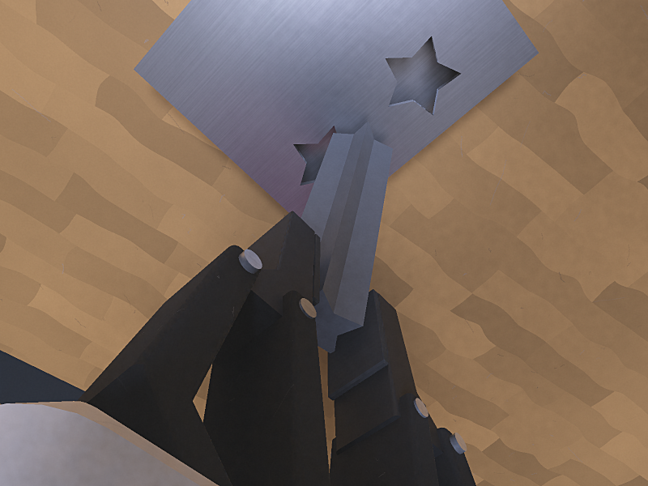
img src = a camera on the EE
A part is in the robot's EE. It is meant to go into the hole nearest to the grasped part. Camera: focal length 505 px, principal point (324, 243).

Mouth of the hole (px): (326, 161)
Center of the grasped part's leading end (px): (360, 149)
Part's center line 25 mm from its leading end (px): (352, 180)
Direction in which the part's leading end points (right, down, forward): [0.18, -0.62, 0.77]
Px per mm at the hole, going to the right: 2.3
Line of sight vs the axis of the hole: 20.6°
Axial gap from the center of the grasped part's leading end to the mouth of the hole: 4.2 mm
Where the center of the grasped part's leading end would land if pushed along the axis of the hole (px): (360, 146)
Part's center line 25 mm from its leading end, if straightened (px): (363, 171)

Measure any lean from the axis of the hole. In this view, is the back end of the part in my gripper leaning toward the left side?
Yes

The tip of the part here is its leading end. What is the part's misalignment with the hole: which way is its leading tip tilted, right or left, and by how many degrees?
Right, 10.3 degrees

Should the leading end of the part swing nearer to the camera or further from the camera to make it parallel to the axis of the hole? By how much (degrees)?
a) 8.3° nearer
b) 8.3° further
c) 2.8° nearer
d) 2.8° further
b

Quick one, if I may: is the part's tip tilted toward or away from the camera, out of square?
Toward

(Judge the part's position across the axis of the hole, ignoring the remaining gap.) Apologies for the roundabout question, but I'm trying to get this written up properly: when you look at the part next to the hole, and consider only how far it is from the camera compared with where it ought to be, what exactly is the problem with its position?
It's too close to the camera

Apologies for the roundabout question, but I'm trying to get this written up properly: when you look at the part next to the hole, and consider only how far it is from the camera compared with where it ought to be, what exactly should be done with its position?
Move it farther from the camera
